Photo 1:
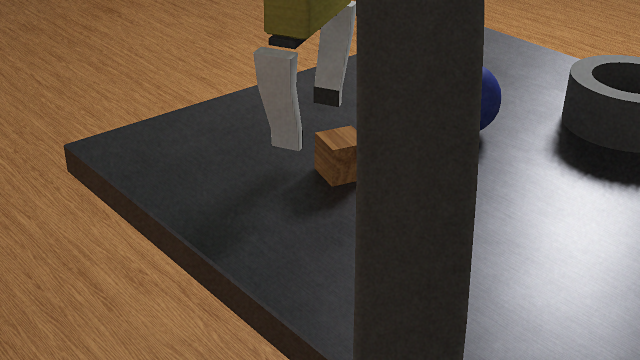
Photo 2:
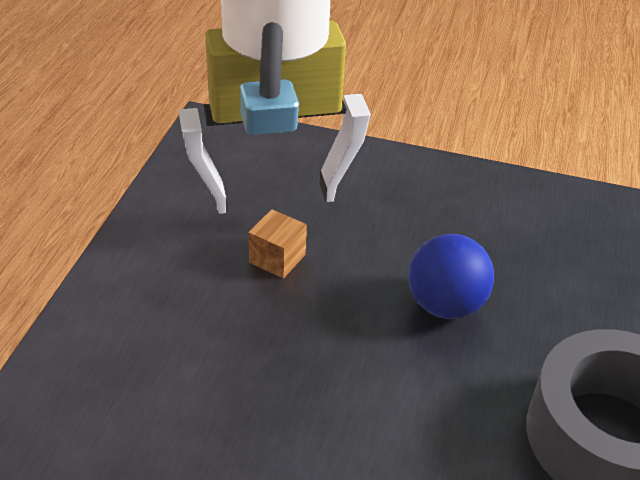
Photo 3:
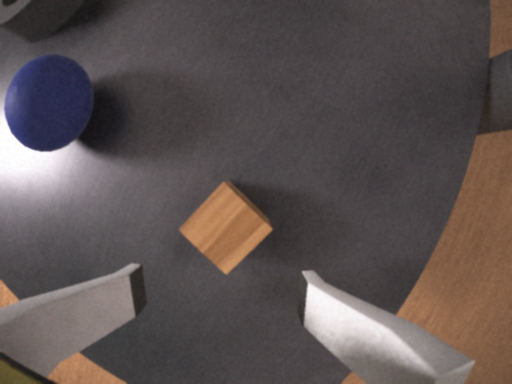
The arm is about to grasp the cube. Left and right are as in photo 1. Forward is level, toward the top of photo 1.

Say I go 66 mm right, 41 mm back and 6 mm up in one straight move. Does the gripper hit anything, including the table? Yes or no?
No
